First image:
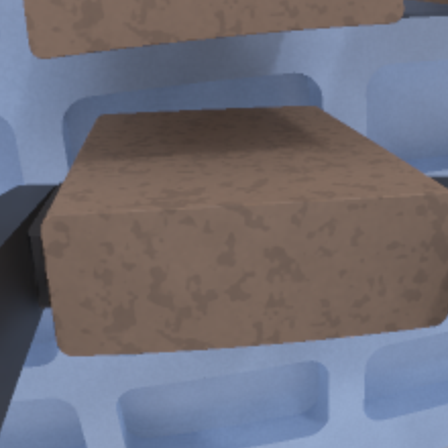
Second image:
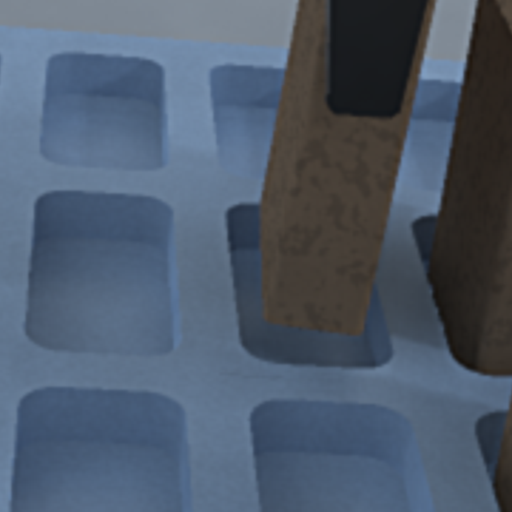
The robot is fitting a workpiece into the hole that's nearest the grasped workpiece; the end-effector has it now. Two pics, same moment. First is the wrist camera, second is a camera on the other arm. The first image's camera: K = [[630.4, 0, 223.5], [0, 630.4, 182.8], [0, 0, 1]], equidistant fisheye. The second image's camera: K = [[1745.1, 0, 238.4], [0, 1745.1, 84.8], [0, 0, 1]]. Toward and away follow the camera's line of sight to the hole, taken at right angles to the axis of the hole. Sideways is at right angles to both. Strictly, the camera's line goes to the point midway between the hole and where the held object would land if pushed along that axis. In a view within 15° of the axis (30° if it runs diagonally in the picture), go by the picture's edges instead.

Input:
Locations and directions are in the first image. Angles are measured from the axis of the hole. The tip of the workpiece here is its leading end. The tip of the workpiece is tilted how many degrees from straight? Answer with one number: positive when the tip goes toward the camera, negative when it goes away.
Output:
-4°
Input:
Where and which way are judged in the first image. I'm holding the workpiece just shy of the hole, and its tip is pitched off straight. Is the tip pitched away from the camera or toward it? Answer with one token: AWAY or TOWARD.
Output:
AWAY
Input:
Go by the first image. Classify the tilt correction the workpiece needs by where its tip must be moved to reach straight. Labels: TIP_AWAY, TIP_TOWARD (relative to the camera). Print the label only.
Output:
TIP_TOWARD
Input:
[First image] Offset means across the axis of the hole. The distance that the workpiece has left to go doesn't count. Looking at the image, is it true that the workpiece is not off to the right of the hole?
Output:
No
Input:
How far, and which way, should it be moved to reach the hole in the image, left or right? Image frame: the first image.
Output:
2 mm left
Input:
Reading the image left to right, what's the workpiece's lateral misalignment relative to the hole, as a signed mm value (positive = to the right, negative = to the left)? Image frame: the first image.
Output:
+2 mm
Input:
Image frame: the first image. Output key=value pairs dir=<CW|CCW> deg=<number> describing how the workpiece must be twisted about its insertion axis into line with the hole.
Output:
dir=CCW deg=4
